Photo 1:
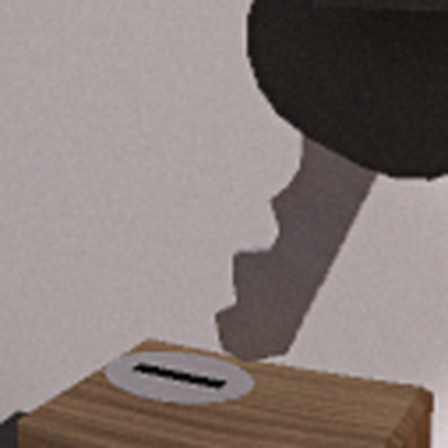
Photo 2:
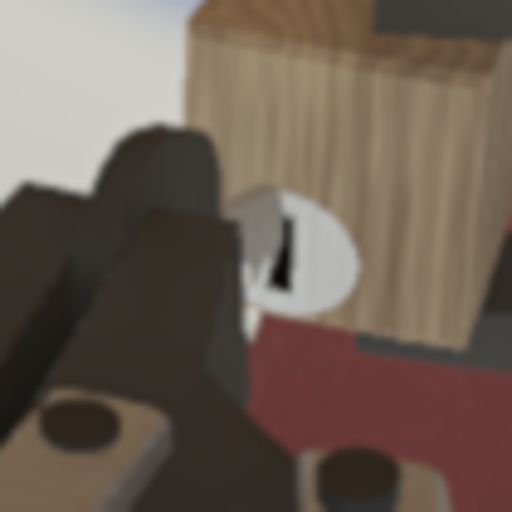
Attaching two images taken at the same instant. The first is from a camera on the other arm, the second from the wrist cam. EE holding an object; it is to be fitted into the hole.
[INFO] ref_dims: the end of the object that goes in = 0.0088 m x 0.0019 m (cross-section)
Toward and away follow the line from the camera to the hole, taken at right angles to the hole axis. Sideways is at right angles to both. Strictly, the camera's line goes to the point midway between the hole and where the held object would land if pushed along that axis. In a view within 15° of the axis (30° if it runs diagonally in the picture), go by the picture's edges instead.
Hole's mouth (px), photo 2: (281, 253)

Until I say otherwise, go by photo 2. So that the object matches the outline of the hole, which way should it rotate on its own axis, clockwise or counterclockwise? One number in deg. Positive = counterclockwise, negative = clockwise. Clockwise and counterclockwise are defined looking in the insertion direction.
-3.2
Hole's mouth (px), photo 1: (179, 376)
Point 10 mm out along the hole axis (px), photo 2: (250, 307)
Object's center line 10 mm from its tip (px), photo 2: (245, 241)
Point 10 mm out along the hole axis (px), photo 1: (181, 283)
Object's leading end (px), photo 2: (273, 224)
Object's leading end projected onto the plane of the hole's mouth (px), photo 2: (285, 204)
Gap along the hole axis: 3.9 mm

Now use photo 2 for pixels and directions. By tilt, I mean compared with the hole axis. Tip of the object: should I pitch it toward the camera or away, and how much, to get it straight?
Toward, 21.4°

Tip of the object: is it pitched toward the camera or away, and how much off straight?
Away, 21.4°
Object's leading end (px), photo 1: (236, 353)
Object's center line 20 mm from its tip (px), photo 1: (319, 184)

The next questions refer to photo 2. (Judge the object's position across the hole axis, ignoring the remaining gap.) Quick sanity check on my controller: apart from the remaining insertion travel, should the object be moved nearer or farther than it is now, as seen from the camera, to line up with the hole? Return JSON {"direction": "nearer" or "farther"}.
{"direction": "farther"}

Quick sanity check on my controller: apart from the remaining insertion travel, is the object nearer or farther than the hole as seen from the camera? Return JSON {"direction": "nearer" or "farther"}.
{"direction": "nearer"}
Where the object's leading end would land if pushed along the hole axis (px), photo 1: (235, 388)

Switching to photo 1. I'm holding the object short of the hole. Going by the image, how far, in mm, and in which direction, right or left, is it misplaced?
5.5 mm, right

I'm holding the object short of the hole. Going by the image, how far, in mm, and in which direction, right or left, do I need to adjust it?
5.5 mm, left
